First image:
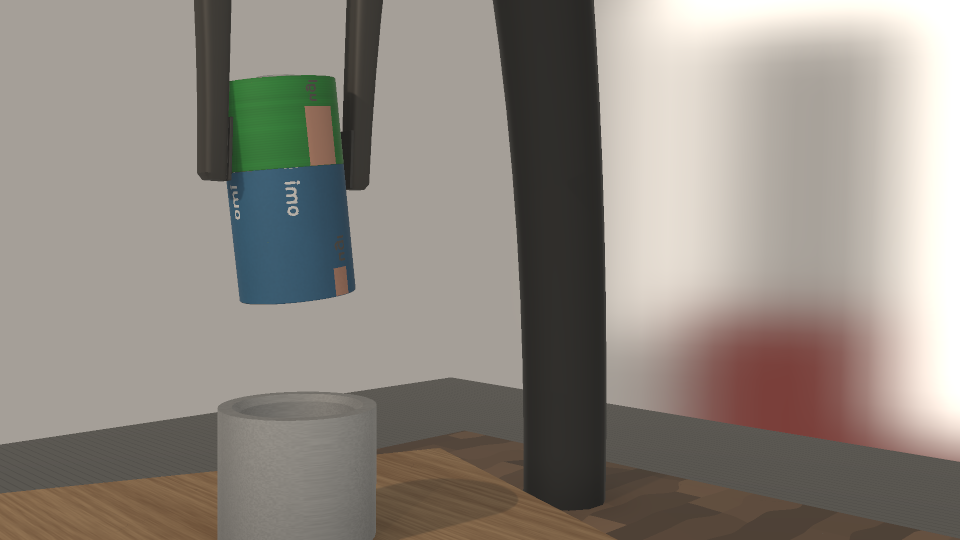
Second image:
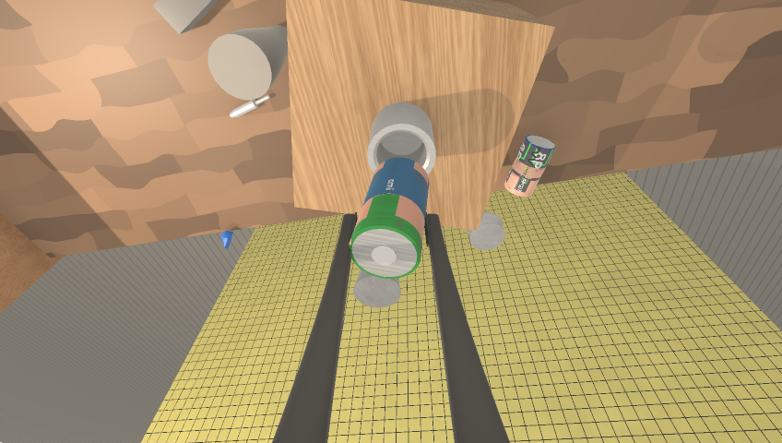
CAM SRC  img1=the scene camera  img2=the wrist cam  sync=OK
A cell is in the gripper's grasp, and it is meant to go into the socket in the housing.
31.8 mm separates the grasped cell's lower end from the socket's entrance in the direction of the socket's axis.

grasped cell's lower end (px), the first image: (298, 295)
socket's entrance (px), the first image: (298, 405)
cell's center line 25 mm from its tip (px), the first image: (289, 209)
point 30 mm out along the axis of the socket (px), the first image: (298, 301)
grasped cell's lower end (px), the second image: (401, 182)
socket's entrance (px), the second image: (401, 156)
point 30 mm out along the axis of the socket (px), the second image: (401, 180)
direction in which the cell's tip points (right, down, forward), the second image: [0.15, -0.62, 0.77]
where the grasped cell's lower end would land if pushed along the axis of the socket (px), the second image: (401, 156)
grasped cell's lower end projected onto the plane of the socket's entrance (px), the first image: (298, 405)
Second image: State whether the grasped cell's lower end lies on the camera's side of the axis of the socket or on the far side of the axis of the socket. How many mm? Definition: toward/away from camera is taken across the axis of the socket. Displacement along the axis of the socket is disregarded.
0.1 mm to the far side
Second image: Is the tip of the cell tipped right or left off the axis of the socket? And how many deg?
7° right
